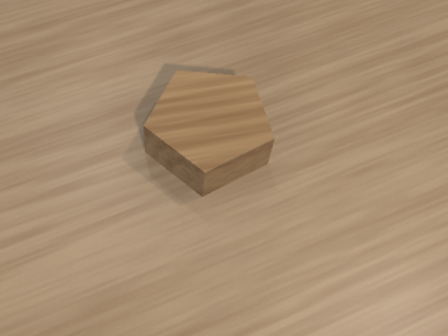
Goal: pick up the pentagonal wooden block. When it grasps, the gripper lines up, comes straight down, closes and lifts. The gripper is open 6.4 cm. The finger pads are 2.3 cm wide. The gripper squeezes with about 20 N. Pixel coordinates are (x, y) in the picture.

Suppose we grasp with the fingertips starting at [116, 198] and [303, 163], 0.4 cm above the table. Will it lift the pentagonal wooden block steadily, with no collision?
Yes.
